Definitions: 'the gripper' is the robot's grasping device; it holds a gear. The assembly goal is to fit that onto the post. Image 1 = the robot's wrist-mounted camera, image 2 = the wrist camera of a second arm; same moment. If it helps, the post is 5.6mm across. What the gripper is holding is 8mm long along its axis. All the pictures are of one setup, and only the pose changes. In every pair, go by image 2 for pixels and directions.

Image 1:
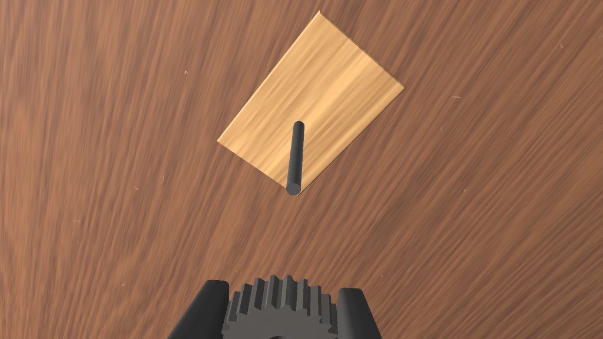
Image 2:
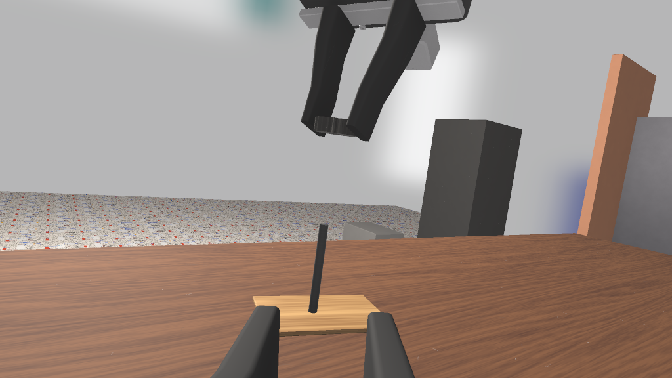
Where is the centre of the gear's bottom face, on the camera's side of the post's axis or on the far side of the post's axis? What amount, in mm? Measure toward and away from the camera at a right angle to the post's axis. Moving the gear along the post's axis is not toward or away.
0.0 mm

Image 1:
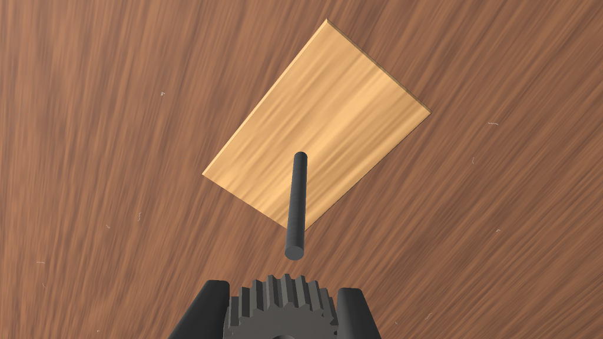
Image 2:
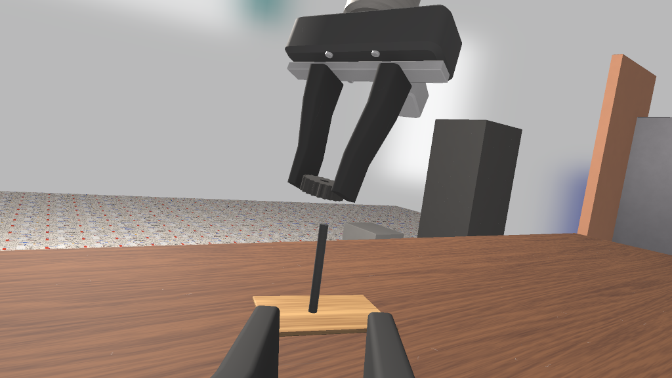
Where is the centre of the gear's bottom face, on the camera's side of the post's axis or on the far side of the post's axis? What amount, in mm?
camera's side, 1.2 mm

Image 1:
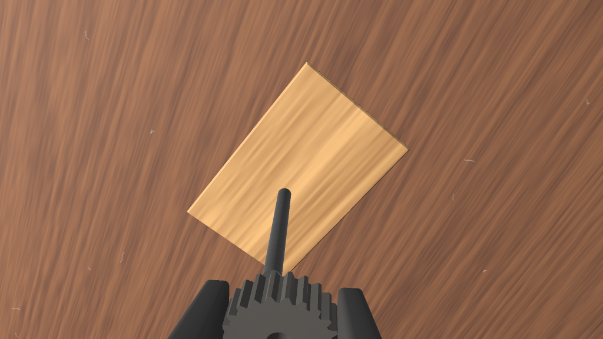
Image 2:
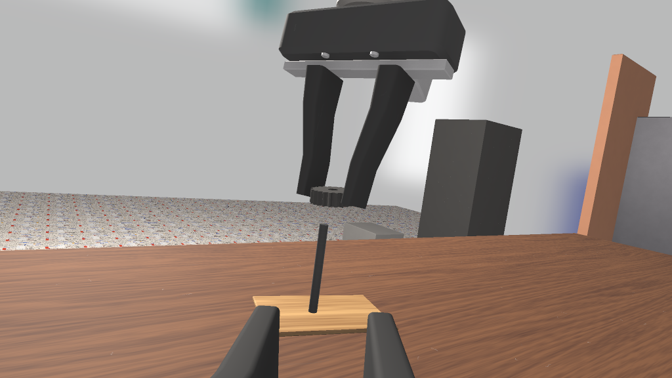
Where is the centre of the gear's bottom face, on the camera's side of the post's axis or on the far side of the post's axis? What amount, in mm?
camera's side, 2.4 mm
